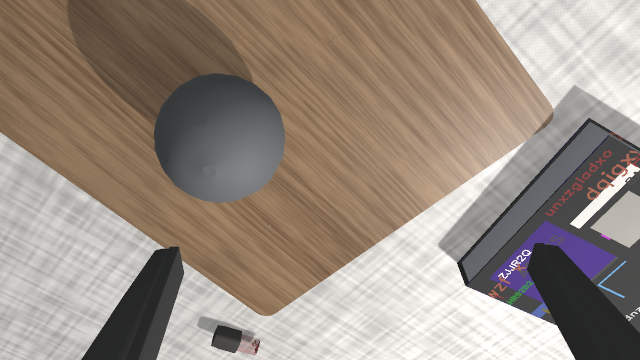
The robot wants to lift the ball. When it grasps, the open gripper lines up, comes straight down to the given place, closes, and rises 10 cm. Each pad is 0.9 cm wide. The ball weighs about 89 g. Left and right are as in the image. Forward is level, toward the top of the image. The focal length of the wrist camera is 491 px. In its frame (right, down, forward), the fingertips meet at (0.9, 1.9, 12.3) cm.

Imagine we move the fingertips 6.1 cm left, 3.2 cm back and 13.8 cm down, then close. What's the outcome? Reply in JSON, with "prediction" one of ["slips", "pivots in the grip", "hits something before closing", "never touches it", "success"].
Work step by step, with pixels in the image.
Open fingertips: (134, 131) and (301, 130)
Their height above the table: 2.8 cm
Way in: clear.
The fingers overlap it by 3.8 cm from their tips.
Width at the pads: 6.5 cm
Once gripped, the pads press on it head-on.
Weight: about 89 g
Center of mass: (221, 138), 0.2 cm horizontally from the middle of where it's gripped
The pads can hold that.
Answer: {"prediction": "success"}

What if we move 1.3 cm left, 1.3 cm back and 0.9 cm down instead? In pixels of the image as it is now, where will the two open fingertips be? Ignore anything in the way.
(149, 271) and (460, 268)

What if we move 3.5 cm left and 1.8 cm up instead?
(3, 315) and (402, 311)

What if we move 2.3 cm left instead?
(88, 260) and (437, 256)

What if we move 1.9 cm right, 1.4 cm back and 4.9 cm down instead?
(274, 196) and (522, 194)
